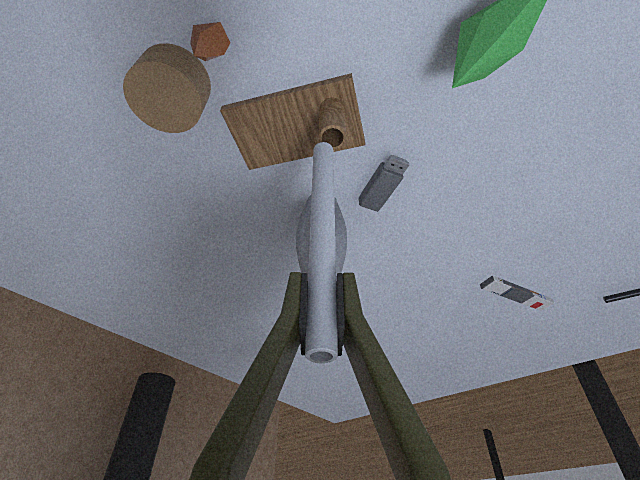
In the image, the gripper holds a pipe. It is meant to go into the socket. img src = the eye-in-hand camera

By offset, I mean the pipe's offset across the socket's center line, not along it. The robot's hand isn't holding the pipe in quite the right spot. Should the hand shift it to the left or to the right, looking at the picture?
It should shift it to the right.

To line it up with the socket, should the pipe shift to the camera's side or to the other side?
the camera's side

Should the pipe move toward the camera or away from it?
toward
